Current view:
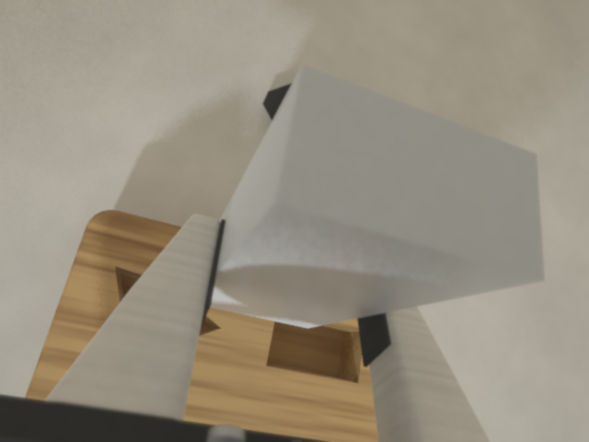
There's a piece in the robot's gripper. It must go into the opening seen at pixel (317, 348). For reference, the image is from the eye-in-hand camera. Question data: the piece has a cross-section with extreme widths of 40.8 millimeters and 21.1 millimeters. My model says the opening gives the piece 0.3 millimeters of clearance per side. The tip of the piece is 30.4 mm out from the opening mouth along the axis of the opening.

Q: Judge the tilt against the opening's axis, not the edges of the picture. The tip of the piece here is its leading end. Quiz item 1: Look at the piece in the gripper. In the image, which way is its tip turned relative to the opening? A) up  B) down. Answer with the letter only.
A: B

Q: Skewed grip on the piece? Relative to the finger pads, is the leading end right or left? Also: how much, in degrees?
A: 0°

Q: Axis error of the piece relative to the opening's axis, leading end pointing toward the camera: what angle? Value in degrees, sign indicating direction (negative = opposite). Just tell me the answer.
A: 2

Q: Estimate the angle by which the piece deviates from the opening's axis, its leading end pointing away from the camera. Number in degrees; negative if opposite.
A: -2

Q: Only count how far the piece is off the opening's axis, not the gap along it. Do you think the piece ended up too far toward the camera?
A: Yes

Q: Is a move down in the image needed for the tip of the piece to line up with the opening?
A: yes

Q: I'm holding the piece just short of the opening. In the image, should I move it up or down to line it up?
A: down
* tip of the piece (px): (258, 286)
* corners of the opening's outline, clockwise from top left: (276, 312), (364, 331), (358, 383), (266, 366)
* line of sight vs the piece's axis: 17°
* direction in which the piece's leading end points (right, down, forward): [-0.32, 0.30, 0.90]
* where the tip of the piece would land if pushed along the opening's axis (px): (242, 293)
